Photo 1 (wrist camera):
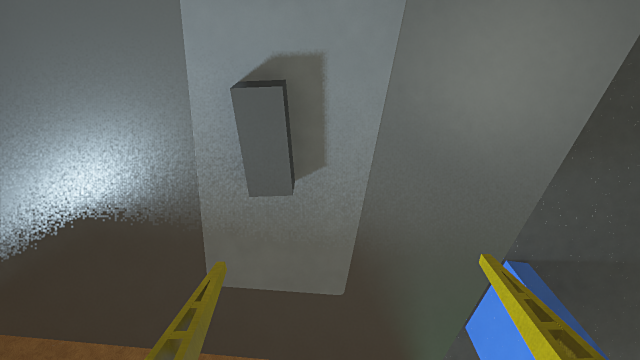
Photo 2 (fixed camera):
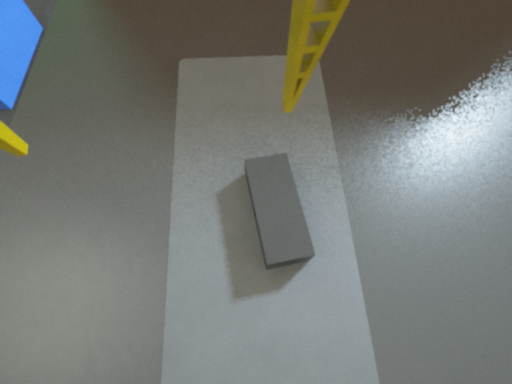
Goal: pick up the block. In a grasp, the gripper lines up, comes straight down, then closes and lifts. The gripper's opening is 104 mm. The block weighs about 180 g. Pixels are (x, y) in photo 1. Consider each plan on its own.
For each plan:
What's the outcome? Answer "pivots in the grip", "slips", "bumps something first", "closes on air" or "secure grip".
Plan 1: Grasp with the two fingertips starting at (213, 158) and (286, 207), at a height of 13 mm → slips
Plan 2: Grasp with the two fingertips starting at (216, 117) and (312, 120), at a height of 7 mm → secure grip
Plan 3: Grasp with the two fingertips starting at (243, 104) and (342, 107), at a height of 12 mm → bumps something first
